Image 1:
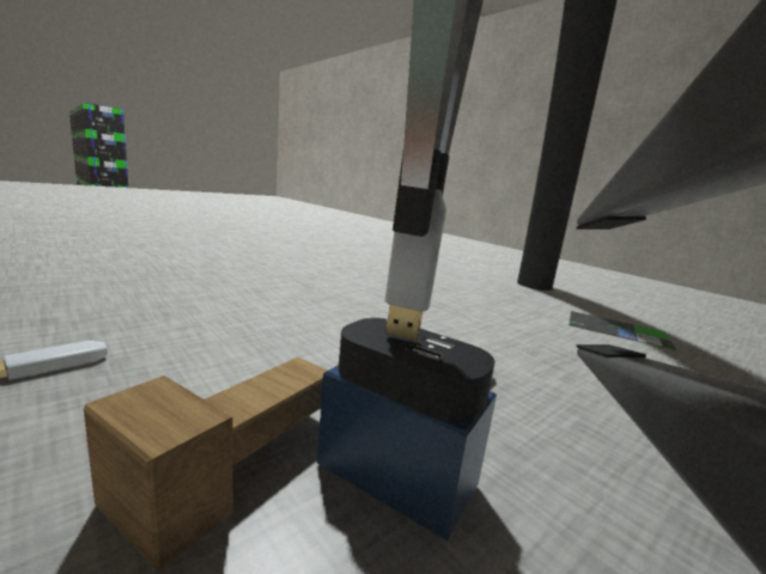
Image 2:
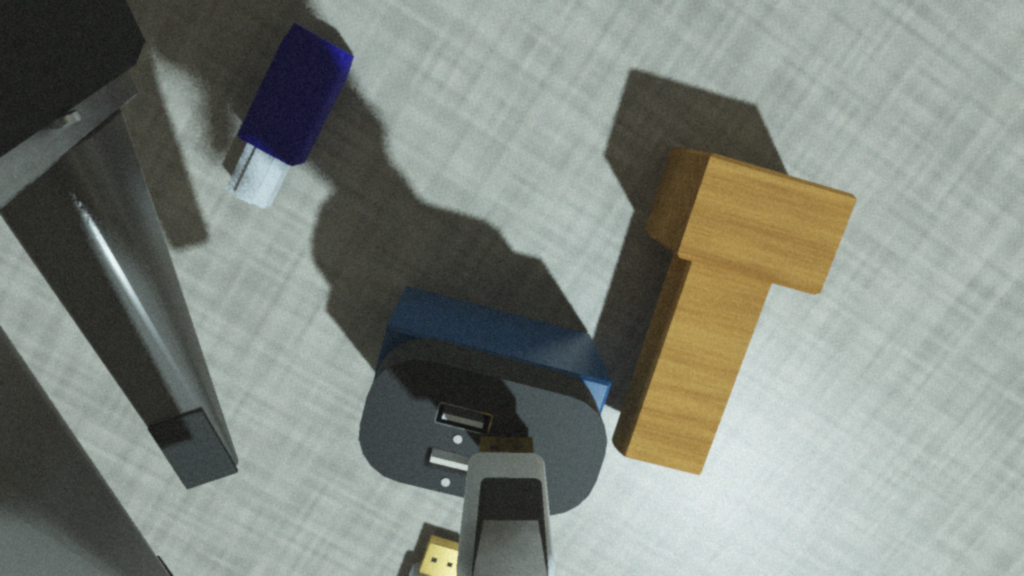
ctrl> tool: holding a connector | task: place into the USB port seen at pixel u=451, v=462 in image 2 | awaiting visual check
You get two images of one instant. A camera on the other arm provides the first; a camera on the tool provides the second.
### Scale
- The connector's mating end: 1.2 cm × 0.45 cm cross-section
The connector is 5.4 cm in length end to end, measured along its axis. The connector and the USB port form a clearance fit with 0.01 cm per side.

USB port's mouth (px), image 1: (437, 342)
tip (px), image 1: (402, 335)
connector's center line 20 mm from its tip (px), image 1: (410, 284)
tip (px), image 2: (506, 445)
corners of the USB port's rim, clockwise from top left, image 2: (428, 446), (479, 459), (473, 477), (423, 465)
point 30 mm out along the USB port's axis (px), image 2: (443, 534)
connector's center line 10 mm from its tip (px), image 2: (506, 465)
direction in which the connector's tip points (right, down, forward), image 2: [0.00, -0.23, 0.97]
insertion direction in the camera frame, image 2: [-0.03, -0.23, 0.97]
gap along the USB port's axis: 1.9 mm
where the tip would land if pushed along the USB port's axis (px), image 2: (506, 441)
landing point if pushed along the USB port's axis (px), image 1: (401, 340)
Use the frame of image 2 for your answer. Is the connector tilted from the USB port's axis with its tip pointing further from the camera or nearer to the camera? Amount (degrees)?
0°
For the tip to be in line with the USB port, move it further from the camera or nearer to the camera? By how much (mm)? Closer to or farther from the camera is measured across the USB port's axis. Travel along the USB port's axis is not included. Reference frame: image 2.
5.5 mm further
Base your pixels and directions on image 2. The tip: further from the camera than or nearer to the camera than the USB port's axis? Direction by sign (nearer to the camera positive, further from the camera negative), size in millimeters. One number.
5.5
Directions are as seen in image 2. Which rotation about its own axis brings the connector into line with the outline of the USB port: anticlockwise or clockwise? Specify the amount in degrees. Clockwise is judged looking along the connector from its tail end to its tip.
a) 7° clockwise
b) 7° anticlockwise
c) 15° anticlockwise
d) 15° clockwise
d
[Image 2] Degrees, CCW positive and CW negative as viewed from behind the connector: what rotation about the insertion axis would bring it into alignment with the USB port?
-15°
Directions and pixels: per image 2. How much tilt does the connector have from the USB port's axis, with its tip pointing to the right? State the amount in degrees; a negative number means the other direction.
1
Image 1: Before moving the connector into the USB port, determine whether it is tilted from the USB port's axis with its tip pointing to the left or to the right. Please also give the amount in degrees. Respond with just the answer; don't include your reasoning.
1° left
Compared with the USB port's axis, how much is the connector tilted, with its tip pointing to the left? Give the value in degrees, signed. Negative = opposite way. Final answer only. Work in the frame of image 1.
1
